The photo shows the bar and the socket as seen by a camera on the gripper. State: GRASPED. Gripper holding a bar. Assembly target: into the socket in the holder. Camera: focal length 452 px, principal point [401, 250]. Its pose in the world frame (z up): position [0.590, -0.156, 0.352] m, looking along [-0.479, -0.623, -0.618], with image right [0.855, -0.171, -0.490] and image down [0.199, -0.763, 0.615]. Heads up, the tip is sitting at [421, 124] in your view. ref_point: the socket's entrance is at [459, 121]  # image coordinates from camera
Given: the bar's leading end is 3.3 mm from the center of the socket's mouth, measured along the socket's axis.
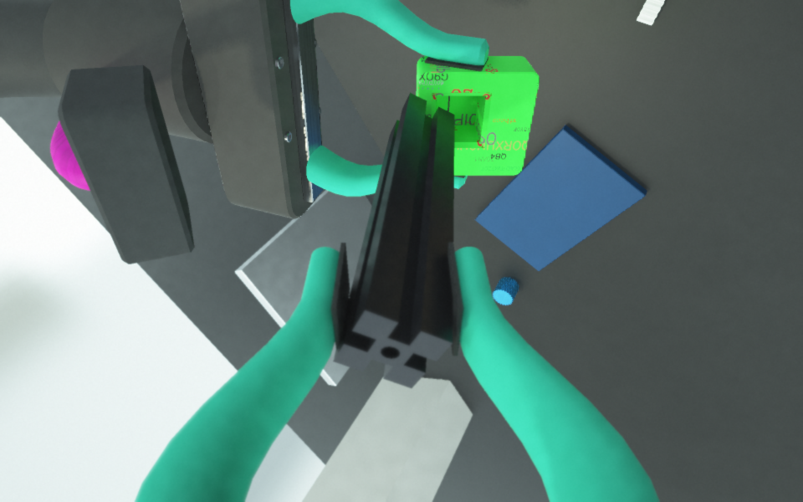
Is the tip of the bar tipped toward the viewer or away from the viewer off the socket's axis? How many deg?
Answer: 0.0°
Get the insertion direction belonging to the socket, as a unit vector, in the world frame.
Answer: [-0.50, 0.00, -0.86]
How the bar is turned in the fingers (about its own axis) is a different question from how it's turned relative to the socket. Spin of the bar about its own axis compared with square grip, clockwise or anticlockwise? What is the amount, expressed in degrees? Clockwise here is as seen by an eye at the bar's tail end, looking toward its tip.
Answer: Clockwise, 24.4°
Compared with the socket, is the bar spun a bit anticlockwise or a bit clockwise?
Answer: clockwise
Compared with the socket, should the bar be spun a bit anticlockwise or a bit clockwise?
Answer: anticlockwise
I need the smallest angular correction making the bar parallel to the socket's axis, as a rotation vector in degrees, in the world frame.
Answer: [0, 6, 0]
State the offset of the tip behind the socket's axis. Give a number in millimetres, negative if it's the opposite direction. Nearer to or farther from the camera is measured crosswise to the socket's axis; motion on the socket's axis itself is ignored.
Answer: -3.7
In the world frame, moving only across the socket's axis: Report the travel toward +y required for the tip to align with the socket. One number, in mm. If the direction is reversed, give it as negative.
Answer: -2.9
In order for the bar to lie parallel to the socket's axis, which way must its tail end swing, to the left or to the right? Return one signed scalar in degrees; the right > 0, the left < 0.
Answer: 6.0
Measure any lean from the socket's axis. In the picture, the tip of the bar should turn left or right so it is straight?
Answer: left
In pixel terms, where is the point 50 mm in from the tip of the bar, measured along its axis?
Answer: [412, 190]
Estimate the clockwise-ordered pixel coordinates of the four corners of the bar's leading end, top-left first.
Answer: [410, 92], [454, 114], [432, 154], [389, 134]
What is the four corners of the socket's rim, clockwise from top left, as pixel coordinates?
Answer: [436, 97], [486, 97], [480, 144], [434, 144]
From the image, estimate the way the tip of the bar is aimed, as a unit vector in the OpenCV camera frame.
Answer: [0.09, -0.65, 0.76]
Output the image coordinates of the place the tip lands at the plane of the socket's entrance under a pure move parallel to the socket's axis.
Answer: [421, 121]
